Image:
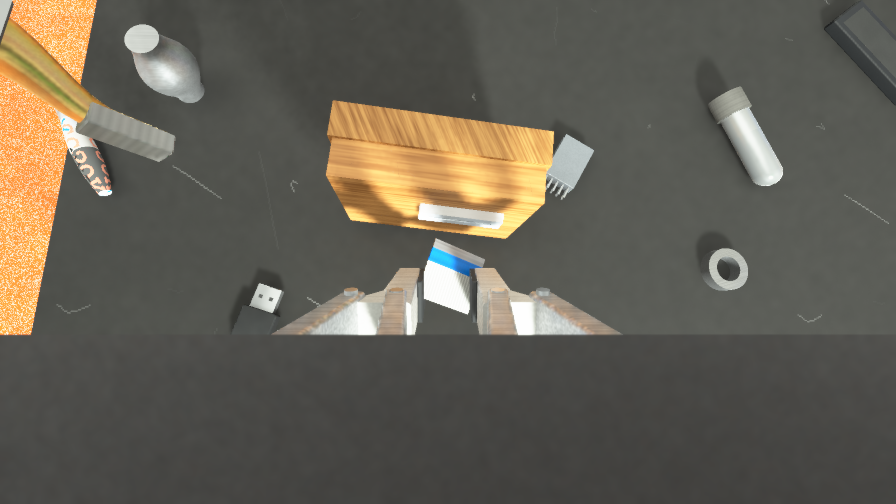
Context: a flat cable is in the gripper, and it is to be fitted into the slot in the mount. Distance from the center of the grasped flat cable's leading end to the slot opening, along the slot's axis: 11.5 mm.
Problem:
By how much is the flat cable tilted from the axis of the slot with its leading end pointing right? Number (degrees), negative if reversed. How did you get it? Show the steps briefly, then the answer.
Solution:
Leading end at (460, 249)
20 mm back along its center line: (446, 292)
If it were straight, that would be at (456, 294)
The difference has a component of 9.9 px left
At about 2.31 px/mm, that's 9.9 / 2.31 = 4.3 mm
Its rear end leans asin(4.3 / 20) = 12° that way, so its leading end points right
Answer: 12
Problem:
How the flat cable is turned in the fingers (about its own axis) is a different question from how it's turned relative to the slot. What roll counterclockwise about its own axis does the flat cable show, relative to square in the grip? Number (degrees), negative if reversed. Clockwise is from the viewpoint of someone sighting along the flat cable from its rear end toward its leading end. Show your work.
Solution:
Across its leading end, its midline runs from (436, 238) to (484, 259)
Square in the fingers, that would run from (433, 240) to (487, 257)
So it's rolled about 26° clockwise
Answer: -26
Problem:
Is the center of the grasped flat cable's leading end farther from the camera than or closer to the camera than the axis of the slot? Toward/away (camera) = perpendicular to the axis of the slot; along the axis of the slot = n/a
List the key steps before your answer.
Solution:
Leading end at (460, 249), slot at (459, 220)
Gap along the axis ≈ 11.5 mm
Pushed straight in, it lands at (463, 224)
Its miss has a component of 3.0 px farther from the camera
Scale that way ≈ 0.6 px/mm
Offset = 3.0 / 0.6 = 5.0 mm
Answer: farther
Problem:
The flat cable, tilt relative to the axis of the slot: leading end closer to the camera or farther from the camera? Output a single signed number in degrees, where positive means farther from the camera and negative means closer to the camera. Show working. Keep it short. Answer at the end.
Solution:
If it were straight, the flat cable would be seen about 78° from end-on
It's seen about 78° from end-on
Its rear end leans 78 - 78 = 0°
Answer: 0
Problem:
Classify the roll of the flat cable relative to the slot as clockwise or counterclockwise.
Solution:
clockwise
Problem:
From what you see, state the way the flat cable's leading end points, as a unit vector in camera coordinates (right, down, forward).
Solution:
[0.31, -0.93, 0.20]
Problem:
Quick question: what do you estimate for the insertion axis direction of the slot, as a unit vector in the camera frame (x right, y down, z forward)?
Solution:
[0.10, -0.98, 0.19]
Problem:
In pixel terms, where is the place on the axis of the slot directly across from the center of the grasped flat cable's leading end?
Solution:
(457, 246)
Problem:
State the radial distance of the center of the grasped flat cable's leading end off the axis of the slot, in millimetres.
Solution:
5.2 mm
